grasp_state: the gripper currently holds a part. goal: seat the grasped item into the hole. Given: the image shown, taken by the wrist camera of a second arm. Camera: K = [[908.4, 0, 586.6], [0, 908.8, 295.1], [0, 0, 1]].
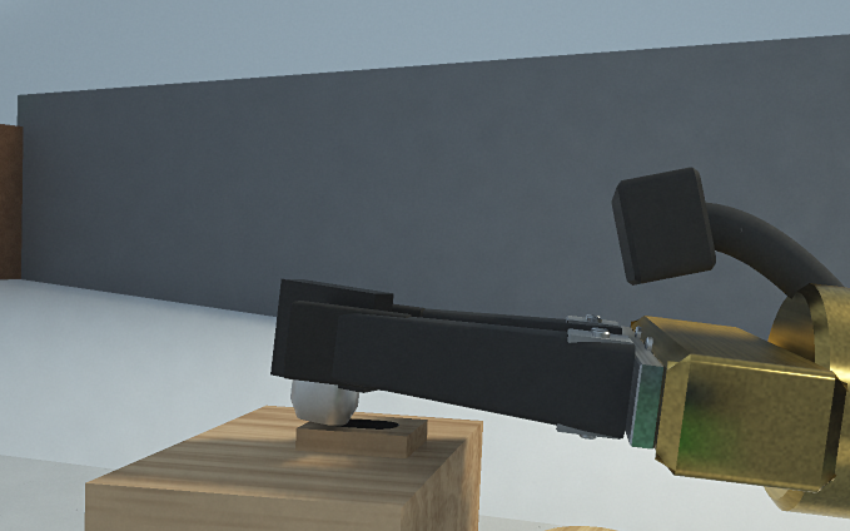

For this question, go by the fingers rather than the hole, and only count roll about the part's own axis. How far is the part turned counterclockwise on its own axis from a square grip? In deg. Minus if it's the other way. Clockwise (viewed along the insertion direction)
-20

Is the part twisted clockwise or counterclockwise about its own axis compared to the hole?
Clockwise

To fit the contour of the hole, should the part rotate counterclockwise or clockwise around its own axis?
Counterclockwise

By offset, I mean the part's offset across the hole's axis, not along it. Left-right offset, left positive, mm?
12.1 mm

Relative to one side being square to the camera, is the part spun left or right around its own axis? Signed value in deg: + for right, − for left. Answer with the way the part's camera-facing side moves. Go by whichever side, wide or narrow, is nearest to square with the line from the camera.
-33

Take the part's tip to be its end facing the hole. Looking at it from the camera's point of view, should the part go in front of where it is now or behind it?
behind

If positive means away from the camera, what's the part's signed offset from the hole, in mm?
-3.9 mm

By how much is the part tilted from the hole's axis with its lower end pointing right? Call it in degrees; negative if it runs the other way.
-4

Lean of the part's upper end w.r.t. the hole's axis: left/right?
Right
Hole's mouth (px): (364, 423)
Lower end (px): (322, 419)
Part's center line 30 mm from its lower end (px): (334, 317)
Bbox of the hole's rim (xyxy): [329, 418, 399, 429]
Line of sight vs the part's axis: 78°
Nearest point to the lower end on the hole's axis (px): (364, 417)
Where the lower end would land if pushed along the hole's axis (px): (321, 426)
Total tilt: 4°
